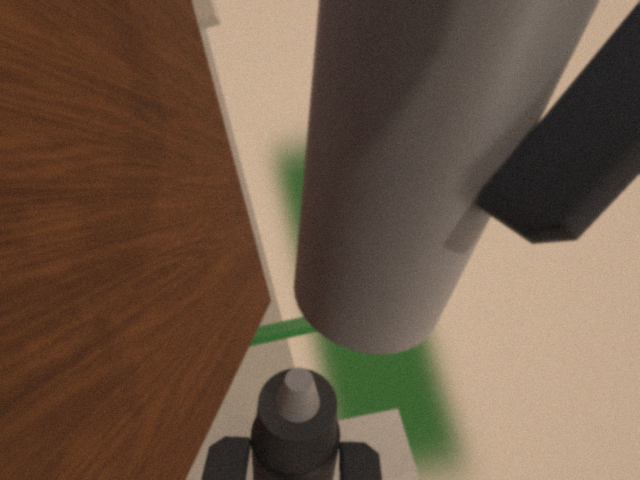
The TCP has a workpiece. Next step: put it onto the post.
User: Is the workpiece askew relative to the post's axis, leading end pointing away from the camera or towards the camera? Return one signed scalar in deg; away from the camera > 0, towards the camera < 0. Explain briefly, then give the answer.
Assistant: If it were straight, the workpiece would be seen about 49° from end-on
It's seen about 43° from end-on
Its back end leans 49 - 43 = 6° towards the camera, so its leading end points away from the camera
Final answer: +6
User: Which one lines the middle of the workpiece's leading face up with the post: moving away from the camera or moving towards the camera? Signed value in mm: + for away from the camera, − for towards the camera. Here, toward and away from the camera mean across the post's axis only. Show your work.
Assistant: Leading end at (366, 290), post at (299, 379)
Gap along the axis ≈ 17.7 mm
Pushed straight on, it lands at (351, 372)
Its miss has a component of 13.8 px away from the camera
Scale that way ≈ 5.35 px/mm
Offset = 13.8 / 5.35 = 2.6 mm
Final answer: -2.6
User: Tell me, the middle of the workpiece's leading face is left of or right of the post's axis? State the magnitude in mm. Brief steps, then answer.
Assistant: Leading end at (366, 290), post at (299, 379)
Gap along the axis ≈ 17.7 mm
Pushed straight on, it lands at (351, 372)
Its miss has a component of 51.3 px right
Scale that way ≈ 6.27 px/mm
Offset = 51.3 / 6.27 = 8.2 mm
Final answer: right, 8.2 mm
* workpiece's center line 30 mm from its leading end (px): (432, 54)
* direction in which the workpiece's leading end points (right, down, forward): [-0.10, 0.75, 0.65]
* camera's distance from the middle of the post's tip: 6.4 cm
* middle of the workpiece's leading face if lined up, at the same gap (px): (304, 295)
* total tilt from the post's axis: 7°
